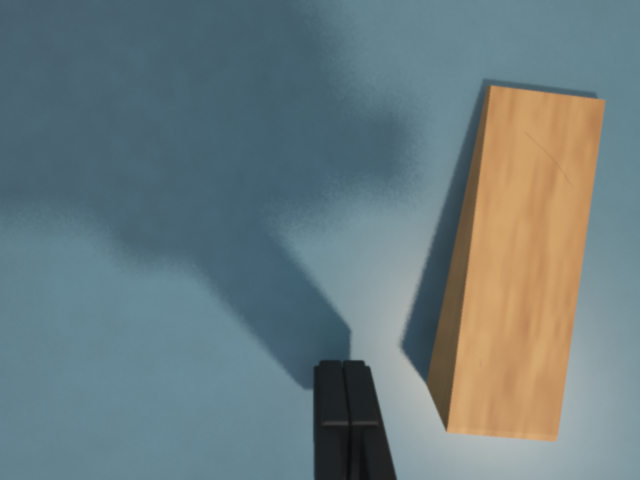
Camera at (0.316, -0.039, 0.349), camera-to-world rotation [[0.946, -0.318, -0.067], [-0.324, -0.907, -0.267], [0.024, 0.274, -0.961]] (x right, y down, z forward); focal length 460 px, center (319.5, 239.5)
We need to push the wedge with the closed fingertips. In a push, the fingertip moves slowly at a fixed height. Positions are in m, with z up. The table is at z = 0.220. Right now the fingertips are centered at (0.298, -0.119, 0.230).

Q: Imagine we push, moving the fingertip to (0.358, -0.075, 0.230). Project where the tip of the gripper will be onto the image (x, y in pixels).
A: (504, 190)

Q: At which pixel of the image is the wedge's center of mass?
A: (507, 301)

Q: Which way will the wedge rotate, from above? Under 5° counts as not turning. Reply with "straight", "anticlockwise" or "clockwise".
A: clockwise
